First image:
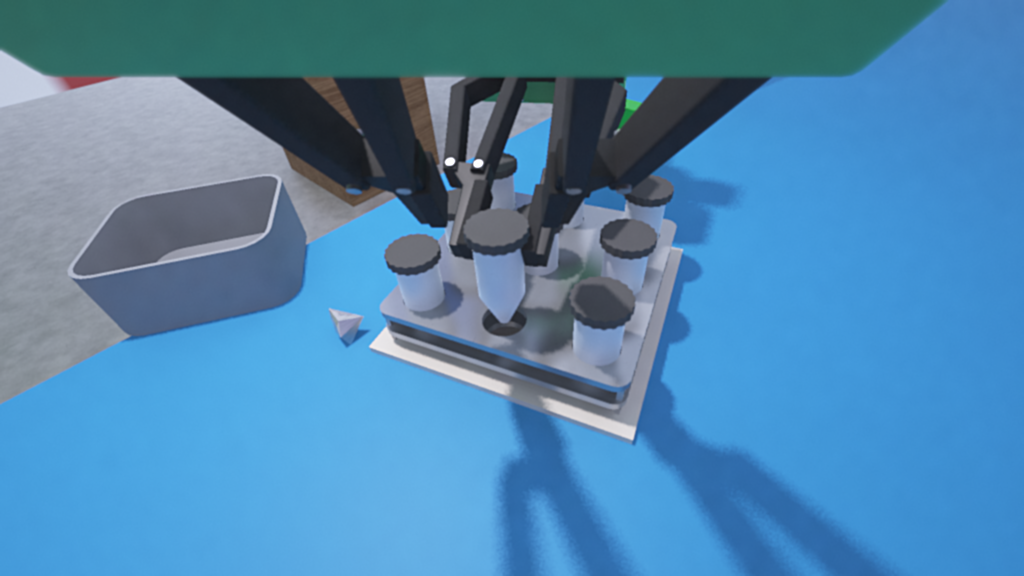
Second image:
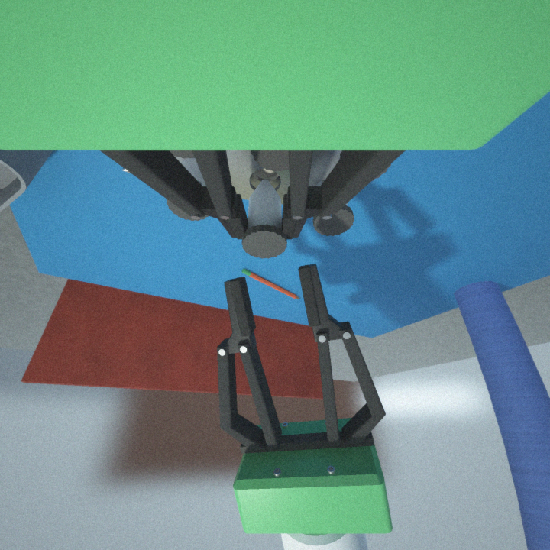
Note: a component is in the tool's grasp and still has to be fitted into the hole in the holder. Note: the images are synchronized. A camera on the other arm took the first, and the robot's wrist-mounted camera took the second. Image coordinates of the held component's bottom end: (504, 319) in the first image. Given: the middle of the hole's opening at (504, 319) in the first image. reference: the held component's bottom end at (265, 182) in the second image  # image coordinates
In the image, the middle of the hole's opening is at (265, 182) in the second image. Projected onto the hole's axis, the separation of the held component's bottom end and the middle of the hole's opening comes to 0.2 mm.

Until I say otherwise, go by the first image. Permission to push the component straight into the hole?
Yes. It's lined up and straight, so slide it straight in.
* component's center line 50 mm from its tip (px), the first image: (497, 245)
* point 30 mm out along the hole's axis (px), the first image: (500, 278)
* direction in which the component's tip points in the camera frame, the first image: [0.05, 0.73, 0.68]
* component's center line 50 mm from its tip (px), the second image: (264, 232)
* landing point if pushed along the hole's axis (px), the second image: (265, 182)
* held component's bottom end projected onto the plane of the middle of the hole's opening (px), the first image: (504, 319)
